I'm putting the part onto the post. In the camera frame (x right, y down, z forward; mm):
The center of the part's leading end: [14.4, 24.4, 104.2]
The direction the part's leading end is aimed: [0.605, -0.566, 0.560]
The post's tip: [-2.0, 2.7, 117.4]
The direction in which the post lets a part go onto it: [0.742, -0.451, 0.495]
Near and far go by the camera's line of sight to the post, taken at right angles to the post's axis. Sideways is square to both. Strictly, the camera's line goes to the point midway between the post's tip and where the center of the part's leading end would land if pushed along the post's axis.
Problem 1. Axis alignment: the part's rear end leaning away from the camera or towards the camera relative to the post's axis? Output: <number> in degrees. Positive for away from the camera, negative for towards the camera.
-3
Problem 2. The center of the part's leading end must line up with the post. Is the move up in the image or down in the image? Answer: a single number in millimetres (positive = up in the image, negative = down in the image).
+28.6
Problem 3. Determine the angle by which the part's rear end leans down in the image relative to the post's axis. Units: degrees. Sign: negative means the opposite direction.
+10
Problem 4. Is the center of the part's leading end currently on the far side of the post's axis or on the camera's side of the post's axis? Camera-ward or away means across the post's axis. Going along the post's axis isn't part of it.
camera's side
